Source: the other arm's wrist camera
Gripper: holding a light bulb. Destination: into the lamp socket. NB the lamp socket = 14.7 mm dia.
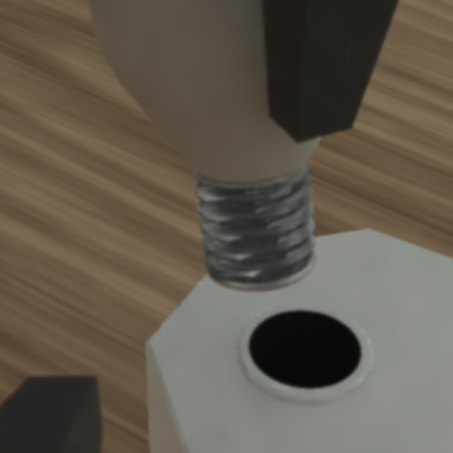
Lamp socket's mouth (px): [305, 348]
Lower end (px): [261, 267]
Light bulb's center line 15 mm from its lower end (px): [249, 149]
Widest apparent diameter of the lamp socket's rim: 113 px
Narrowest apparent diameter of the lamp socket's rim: 78 px
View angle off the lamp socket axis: 47°
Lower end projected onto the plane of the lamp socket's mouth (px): [256, 327]

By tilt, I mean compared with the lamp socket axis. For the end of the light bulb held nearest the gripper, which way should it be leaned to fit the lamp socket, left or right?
right

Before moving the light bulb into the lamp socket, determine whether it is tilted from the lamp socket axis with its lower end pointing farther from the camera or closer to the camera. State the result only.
Closer

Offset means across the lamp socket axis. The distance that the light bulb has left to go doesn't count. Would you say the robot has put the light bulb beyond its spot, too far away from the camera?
Yes

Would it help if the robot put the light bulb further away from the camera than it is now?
No
